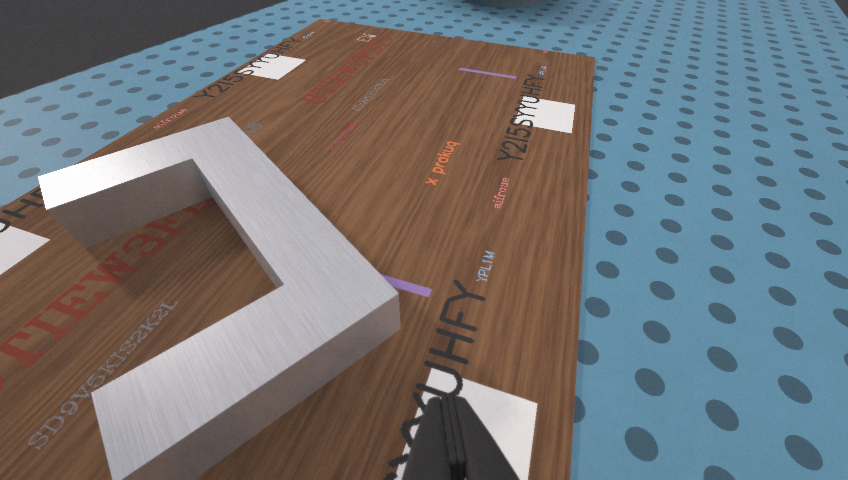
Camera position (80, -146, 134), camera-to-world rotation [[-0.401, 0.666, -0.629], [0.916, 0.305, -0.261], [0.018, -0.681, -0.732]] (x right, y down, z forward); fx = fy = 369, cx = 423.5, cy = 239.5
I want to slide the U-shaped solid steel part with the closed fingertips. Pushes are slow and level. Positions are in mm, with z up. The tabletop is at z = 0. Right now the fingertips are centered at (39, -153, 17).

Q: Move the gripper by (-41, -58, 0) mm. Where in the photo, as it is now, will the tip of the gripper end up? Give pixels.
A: (352, 252)

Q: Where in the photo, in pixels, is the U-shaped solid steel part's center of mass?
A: (231, 236)

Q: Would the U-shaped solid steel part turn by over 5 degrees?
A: Yes

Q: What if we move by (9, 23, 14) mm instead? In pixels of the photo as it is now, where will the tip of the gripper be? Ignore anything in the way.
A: (525, 456)

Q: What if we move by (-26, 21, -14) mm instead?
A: (523, 375)

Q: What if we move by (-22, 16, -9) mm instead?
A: (509, 373)

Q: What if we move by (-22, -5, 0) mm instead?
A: (455, 336)

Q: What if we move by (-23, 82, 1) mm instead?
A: (741, 445)
